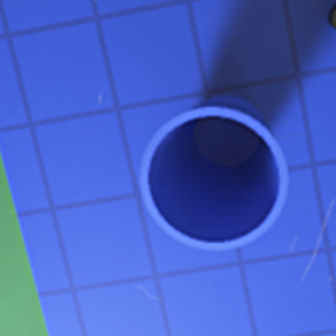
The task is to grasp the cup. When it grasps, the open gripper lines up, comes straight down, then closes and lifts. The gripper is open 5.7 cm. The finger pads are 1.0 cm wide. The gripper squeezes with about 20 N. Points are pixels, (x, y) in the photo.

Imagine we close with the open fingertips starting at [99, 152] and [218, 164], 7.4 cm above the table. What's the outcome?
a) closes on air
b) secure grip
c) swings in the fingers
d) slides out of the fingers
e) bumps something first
b
